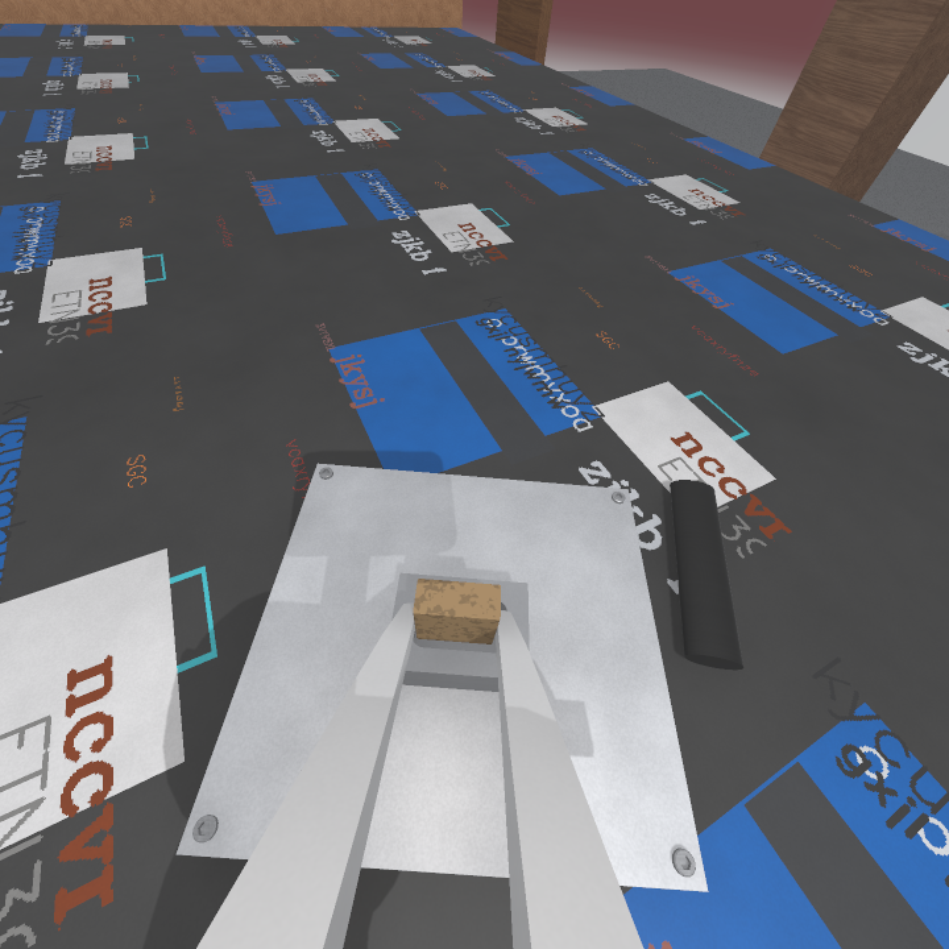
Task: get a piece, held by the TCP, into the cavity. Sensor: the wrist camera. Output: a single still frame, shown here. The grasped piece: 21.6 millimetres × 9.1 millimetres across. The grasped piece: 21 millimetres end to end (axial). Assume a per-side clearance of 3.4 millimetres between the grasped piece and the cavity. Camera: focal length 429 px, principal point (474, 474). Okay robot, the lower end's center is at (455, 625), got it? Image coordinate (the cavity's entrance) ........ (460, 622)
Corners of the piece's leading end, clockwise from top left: (420, 607), (493, 613), (492, 644), (416, 638)
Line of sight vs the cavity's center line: 18°
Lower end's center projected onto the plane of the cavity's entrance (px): (455, 631)
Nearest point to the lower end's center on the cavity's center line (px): (461, 616)
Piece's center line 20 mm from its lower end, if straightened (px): (458, 599)
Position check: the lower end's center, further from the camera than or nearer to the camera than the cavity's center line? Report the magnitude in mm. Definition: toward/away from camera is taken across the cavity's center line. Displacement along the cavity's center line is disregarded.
Nearer, 2.7 mm
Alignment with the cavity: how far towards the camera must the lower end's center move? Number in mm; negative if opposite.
-2.7
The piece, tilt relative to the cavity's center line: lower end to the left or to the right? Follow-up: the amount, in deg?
0°
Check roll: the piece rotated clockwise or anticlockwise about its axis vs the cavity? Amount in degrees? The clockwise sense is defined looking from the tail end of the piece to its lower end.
0°
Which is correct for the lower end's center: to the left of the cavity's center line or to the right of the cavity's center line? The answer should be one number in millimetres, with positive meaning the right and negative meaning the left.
-1.4
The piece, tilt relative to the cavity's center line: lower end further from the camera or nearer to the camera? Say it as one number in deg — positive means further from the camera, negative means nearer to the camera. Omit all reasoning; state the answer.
0
